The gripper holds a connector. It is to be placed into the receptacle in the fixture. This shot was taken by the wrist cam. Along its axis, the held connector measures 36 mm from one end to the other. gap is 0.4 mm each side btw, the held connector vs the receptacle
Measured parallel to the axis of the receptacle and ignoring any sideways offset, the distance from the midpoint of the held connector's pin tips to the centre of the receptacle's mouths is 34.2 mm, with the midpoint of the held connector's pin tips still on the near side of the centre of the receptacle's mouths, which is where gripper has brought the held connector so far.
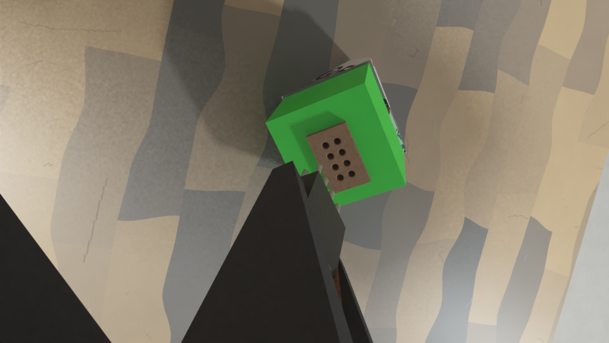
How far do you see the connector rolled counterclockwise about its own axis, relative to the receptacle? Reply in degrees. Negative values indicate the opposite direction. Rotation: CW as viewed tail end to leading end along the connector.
0

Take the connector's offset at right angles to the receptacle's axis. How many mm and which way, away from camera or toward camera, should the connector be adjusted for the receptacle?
3.3 mm away from the camera.
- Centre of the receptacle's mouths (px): (338, 159)
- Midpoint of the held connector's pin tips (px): (321, 188)
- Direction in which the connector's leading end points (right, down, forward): [0.19, -0.42, 0.89]
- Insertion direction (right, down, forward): [0.17, -0.42, 0.89]
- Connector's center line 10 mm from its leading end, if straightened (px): (317, 203)
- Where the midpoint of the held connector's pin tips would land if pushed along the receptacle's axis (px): (333, 150)
